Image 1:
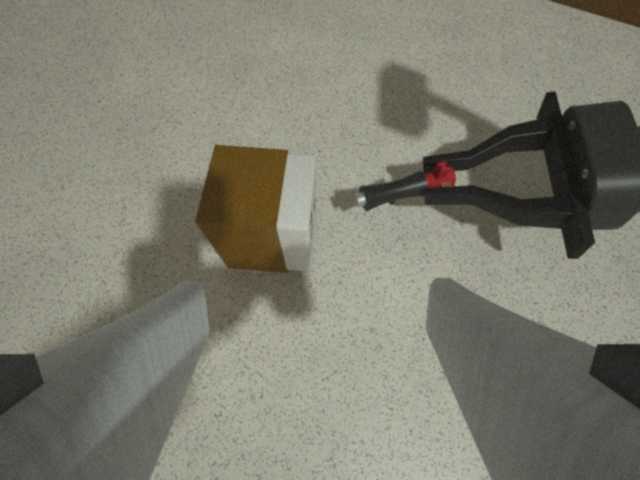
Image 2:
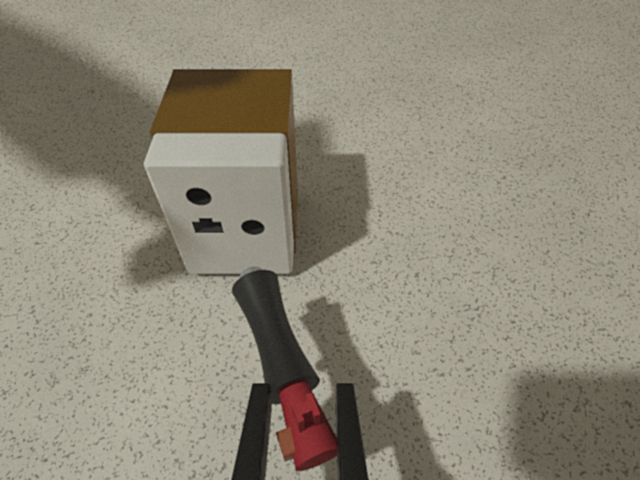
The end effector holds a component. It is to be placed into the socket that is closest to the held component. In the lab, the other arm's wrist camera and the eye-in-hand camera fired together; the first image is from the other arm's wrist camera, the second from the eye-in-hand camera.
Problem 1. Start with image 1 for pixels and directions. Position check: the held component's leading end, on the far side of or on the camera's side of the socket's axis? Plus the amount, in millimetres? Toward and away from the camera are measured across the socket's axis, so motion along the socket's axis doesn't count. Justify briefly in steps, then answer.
Image 1: tip at x=355, y=200, socket at x=314, y=204
Image 2: tip at x=251, y=273, socket at x=252, y=227
Let g be the gap along the axis, d the offset away from image 1's camera, and s the offset downward in image 1
s ≈ -4.8 mm
In image 1 it looks 27.1 mm out along the axis: 1.0 g + 0.05 d = 27.1
In image 2 it looks 1.4 mm across the axis (right is positive): 0.66 d - 0.75 s = 1.4
Solving: g = 27.3 mm, d = -3.3 mm
Final answer: Camera's side, 3.3 mm
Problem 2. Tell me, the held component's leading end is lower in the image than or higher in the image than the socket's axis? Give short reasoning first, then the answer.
Tip at x=355, y=200, socket at x=314, y=204
Gap along the axis ≈ 27.3 mm
Pushed straight in, it lands at x=314, y=197
Its miss has a component of 7.2 px up in the image
Scale that way ≈ 1.5 px/mm
Offset = 7.2 / 1.5 = 4.8 mm
Final answer: Higher
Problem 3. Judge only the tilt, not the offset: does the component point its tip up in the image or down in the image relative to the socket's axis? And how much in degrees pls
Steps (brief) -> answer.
Tip at x=355, y=200
50 mm back along its center line: x=425, y=182
If it were straight, that would be at x=432, y=206
The difference has a component of 24.0 px up in the image
At about 1.52 px/mm, that's 24.0 / 1.52 = 15.8 mm
Its rear end leans asin(15.8 / 50) = 18° that way, so its tip points down in the image
Final answer: Down, 18°
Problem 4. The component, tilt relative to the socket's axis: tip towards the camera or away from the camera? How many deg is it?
Towards, 11°
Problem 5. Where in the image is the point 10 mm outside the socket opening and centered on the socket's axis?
x=329, y=205
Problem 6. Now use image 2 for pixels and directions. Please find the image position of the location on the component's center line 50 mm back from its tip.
x=297, y=399
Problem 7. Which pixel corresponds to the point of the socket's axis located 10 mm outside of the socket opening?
x=250, y=246
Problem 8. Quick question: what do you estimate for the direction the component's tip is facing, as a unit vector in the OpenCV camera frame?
[-0.37, -0.73, 0.57]
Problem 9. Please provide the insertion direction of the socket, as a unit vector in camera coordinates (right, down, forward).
[0.00, -0.79, 0.62]
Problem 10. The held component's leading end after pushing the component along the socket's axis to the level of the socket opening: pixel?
x=257, y=219
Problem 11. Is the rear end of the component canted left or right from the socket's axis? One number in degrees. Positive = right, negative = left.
21
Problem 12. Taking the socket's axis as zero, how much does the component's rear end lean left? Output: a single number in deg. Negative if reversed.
-21
